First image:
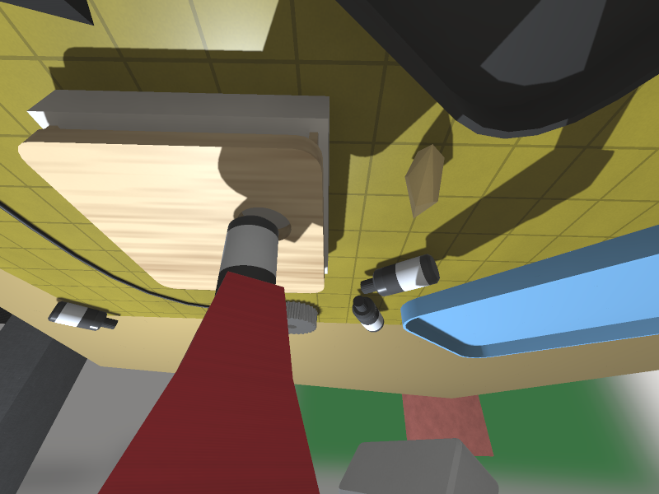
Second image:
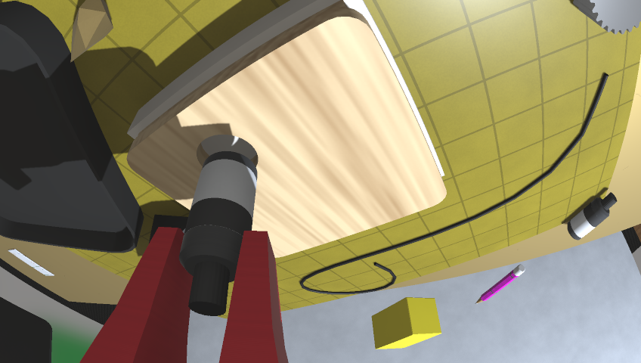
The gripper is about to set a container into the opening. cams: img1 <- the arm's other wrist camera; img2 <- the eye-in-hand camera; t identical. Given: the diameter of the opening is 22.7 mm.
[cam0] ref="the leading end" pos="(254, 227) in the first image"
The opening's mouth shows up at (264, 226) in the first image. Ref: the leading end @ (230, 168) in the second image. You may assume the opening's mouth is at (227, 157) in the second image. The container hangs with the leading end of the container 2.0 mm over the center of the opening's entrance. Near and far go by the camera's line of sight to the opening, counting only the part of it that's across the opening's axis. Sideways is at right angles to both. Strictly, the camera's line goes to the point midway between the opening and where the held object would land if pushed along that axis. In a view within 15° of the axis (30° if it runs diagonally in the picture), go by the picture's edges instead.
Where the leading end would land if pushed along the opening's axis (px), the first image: (255, 223)
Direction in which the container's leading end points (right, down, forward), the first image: [-0.05, -0.84, 0.53]
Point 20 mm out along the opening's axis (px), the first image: (255, 266)
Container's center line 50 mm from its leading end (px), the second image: (208, 296)
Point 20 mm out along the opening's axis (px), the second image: (219, 203)
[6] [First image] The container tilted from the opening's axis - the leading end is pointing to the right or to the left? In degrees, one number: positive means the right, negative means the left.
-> -5.6
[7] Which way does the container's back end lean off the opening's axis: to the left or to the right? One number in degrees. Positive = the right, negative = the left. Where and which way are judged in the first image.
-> 5.6
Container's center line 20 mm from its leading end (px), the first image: (249, 270)
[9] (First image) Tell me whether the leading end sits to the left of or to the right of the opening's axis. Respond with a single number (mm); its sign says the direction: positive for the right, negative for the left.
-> -3.9
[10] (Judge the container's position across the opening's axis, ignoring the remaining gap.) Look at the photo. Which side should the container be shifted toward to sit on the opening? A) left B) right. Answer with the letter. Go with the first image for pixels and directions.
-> B
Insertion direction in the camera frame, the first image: [0.03, -0.81, 0.58]
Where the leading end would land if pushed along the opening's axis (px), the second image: (231, 164)
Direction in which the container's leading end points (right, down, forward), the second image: [-0.05, -0.71, 0.71]
